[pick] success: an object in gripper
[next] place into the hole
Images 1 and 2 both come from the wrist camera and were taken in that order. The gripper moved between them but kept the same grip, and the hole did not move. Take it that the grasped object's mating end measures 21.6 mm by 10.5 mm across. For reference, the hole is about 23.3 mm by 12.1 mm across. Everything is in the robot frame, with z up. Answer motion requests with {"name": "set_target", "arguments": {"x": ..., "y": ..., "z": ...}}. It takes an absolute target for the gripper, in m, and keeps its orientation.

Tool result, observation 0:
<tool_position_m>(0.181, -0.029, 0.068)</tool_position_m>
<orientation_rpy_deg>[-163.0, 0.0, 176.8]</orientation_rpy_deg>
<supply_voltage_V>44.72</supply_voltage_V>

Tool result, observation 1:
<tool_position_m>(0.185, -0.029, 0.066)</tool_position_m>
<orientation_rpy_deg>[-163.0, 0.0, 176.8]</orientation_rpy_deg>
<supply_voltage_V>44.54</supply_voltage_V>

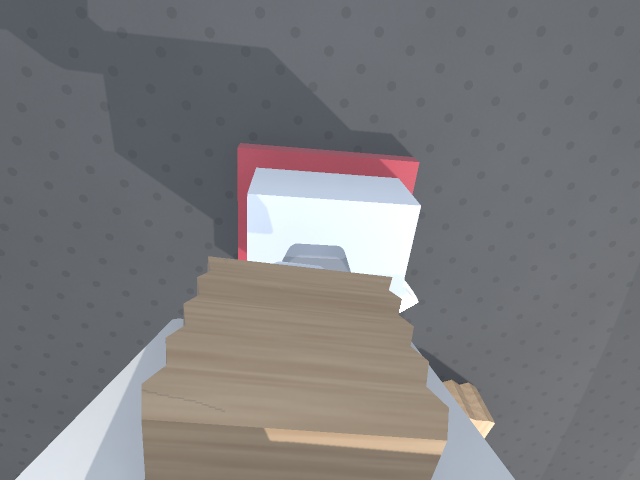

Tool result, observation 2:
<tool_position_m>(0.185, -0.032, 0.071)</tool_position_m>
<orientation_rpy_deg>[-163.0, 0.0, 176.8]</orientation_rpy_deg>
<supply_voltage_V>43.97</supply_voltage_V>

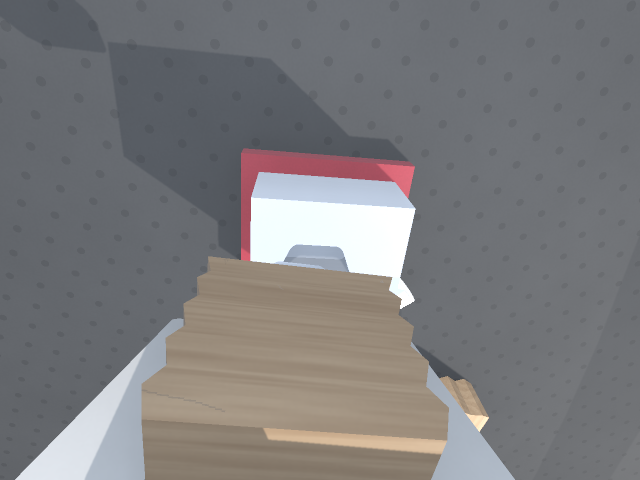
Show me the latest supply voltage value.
43.97 V
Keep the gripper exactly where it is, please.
{"name": "set_target", "arguments": {"x": 0.185, "y": -0.032, "z": 0.071}}
